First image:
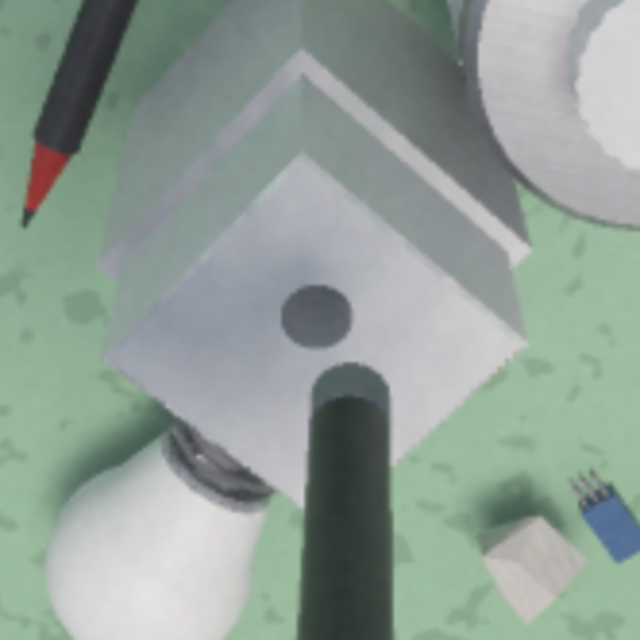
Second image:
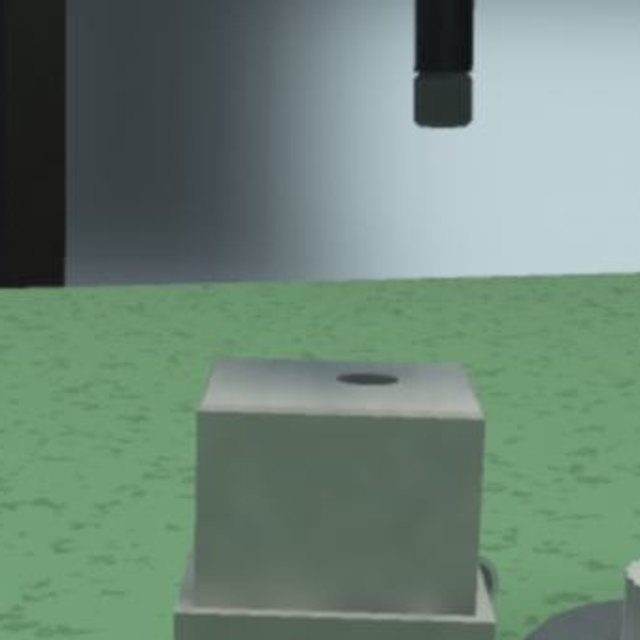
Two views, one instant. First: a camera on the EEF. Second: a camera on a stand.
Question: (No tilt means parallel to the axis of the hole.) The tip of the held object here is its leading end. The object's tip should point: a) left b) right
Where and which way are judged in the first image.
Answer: a
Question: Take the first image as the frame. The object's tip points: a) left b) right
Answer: b
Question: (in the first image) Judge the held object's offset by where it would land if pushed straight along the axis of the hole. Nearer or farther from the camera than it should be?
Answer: nearer
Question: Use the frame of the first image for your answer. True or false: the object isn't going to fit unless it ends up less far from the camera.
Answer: False
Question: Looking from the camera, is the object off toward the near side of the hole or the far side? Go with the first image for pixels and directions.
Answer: Near side
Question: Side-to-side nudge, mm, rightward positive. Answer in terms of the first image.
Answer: -4.2 mm
